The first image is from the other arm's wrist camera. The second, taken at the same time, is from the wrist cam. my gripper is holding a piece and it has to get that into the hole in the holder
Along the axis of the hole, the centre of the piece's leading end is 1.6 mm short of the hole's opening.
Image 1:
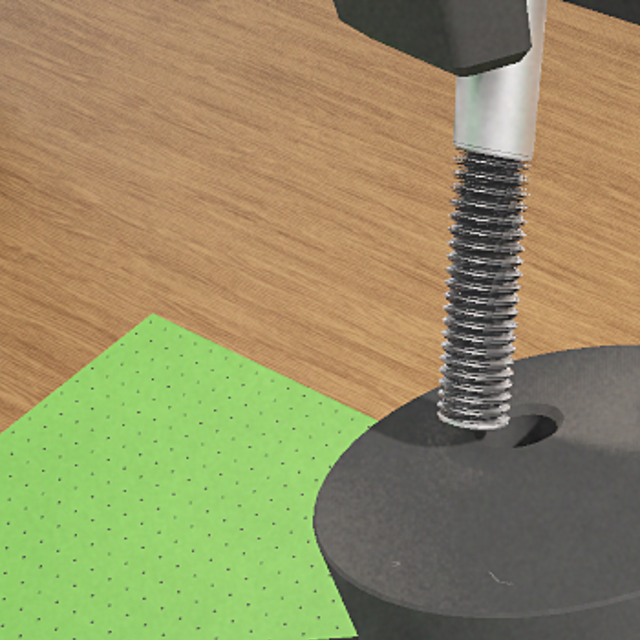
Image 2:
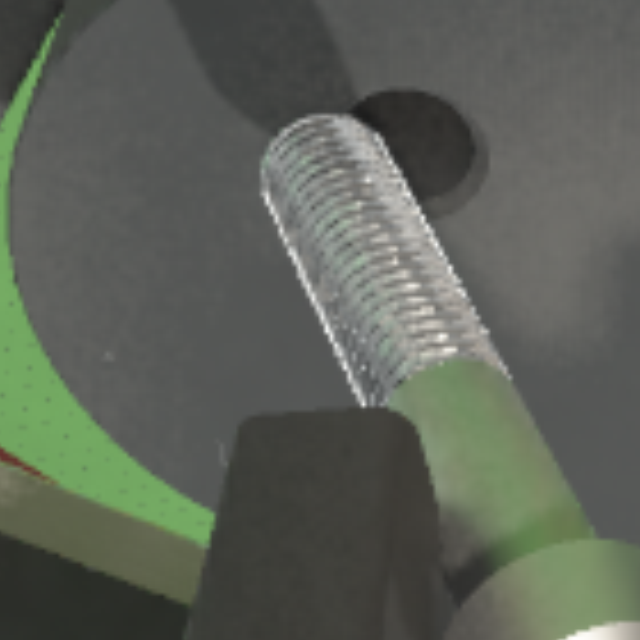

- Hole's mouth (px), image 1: (519, 425)
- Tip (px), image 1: (472, 420)
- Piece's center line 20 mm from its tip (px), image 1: (492, 154)
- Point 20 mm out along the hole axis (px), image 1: (455, 174)
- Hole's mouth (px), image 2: (405, 154)
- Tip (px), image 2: (321, 166)
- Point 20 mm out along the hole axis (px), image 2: (359, 439)
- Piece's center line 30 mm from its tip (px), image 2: (526, 570)
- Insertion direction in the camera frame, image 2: [0.01, -0.68, 0.73]
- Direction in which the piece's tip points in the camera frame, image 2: [-0.36, -0.60, 0.72]
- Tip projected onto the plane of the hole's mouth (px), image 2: (325, 145)
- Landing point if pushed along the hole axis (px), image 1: (478, 438)
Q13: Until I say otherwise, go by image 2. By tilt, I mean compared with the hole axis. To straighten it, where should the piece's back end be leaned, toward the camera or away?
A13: It should be leaned away from the camera.
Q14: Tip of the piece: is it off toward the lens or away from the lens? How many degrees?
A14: Away from the lens, 8.2°
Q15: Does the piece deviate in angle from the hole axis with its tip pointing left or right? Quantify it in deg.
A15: Left, 20.2°
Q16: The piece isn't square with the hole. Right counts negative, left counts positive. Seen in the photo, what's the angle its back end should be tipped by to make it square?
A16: 20.2°
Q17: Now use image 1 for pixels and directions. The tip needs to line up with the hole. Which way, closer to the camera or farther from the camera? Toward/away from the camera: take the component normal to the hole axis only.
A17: Farther
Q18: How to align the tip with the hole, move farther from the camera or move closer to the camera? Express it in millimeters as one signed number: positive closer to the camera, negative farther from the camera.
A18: -0.7
